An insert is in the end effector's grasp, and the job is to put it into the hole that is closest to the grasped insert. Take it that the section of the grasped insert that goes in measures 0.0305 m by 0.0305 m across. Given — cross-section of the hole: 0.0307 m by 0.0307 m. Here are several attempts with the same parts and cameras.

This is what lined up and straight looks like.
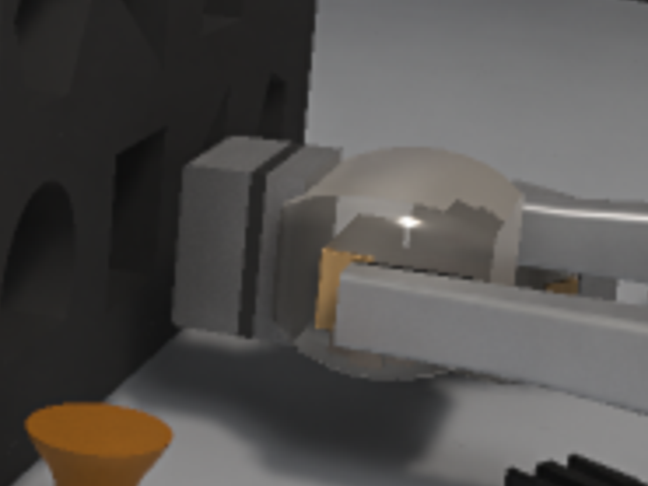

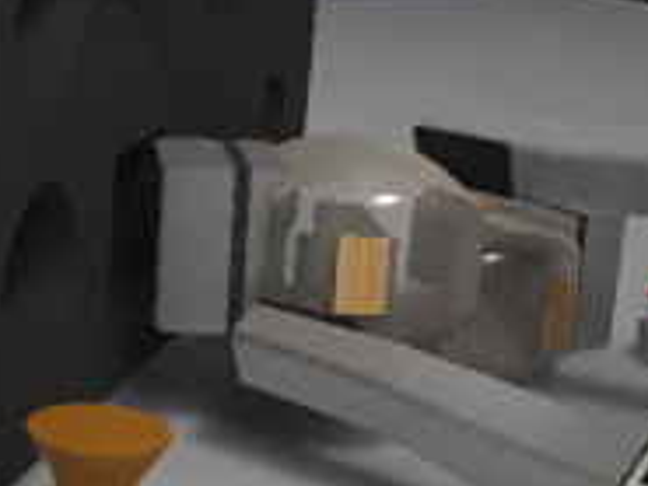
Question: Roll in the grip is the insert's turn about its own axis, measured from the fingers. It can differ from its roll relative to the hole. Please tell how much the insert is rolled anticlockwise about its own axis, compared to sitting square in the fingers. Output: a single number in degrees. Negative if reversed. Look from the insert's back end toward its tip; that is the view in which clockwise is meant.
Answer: -33
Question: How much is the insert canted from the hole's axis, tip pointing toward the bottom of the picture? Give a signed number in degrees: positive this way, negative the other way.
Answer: 6
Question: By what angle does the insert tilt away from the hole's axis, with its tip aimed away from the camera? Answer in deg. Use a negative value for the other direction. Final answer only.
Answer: -20
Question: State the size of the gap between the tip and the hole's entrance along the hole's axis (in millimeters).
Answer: 6 mm

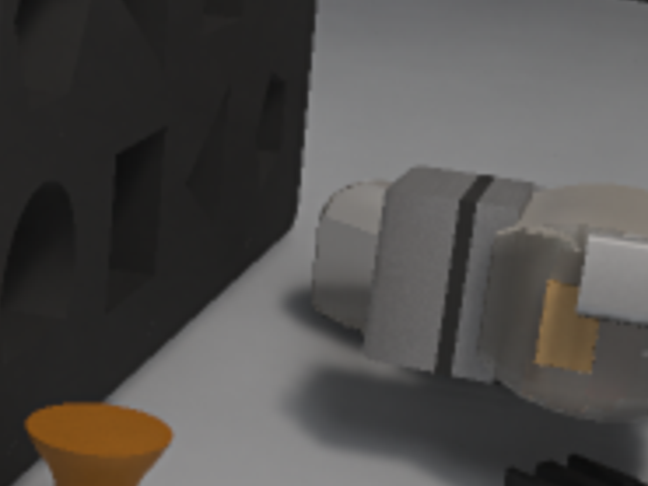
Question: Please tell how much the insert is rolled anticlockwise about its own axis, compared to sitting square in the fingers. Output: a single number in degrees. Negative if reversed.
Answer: 17
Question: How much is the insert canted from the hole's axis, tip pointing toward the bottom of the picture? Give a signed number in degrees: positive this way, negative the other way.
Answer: -1
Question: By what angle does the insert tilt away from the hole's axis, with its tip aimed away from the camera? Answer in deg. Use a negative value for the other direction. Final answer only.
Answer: -2
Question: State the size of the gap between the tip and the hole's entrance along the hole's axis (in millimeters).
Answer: 48 mm

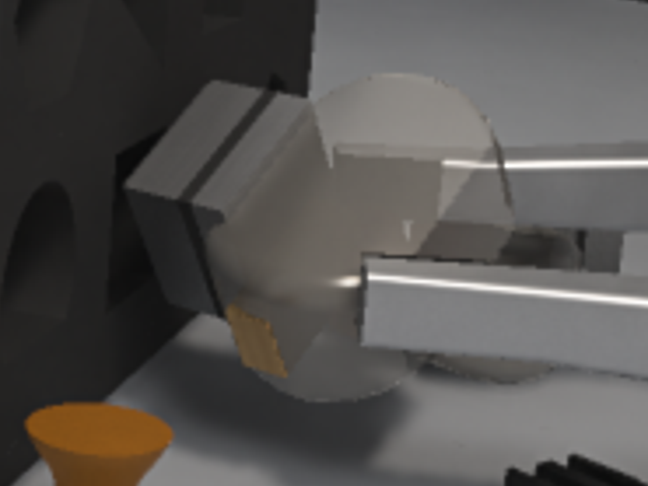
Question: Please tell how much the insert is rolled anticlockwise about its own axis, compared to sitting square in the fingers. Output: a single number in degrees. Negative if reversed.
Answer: 29
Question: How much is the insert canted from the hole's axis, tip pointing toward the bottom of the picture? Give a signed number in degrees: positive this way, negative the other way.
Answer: -5
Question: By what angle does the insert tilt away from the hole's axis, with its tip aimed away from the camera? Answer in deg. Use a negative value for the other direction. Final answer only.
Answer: 18
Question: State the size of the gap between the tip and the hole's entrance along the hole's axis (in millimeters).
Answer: 9 mm

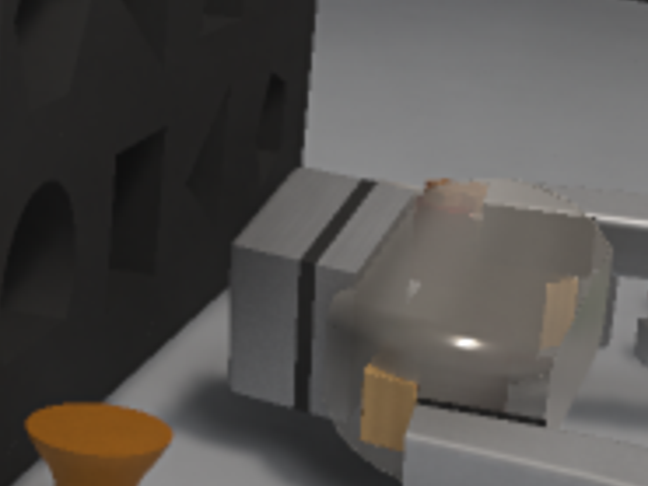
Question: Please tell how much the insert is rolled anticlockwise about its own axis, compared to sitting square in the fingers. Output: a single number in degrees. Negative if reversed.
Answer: -3
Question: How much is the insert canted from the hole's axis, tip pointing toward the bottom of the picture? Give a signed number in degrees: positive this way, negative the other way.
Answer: -5
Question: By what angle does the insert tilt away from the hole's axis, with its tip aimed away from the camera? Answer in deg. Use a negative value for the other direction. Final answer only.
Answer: 5
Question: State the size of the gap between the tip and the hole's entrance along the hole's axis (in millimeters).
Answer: 28 mm

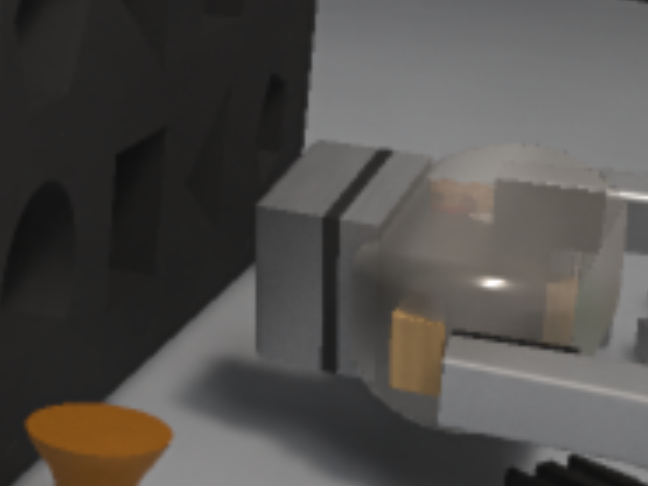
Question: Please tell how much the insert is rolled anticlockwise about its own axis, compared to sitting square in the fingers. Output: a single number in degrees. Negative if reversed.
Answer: 0
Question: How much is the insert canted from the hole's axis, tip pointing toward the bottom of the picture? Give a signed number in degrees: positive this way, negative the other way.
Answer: -1
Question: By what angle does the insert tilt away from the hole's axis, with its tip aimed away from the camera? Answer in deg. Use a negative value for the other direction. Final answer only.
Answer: 6
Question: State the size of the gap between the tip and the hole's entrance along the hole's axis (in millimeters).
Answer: 30 mm

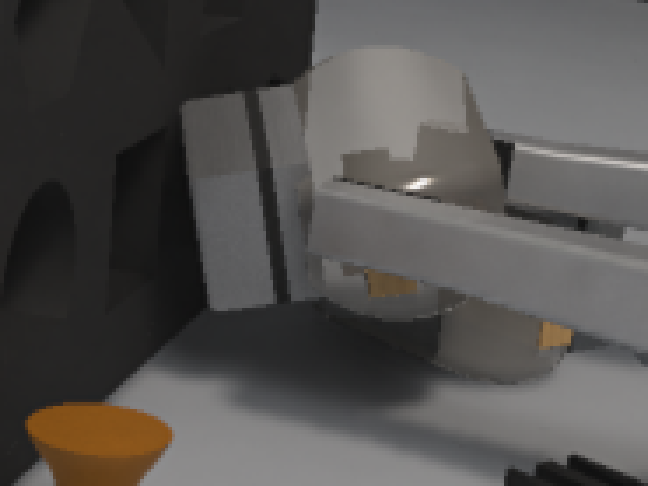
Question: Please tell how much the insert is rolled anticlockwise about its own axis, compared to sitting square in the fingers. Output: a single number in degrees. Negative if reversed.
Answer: 23
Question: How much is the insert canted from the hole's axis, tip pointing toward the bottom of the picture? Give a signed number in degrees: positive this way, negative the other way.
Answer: 17
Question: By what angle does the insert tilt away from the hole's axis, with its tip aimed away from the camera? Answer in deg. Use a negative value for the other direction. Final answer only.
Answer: -14
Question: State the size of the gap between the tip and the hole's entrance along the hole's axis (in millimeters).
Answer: 7 mm

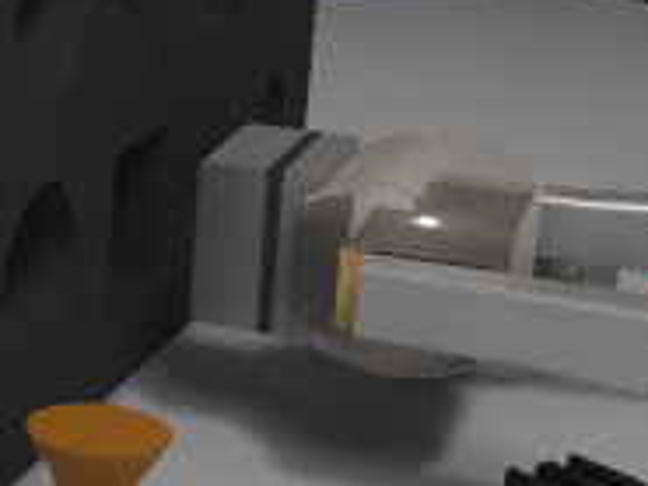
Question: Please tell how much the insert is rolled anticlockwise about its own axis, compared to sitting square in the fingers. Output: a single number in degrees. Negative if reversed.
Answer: 3
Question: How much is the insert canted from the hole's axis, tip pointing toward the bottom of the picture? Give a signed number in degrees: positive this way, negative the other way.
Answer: 0
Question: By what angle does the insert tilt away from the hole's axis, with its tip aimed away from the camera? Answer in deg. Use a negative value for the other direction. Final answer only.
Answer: 0
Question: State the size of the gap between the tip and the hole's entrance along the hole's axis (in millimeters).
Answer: 16 mm
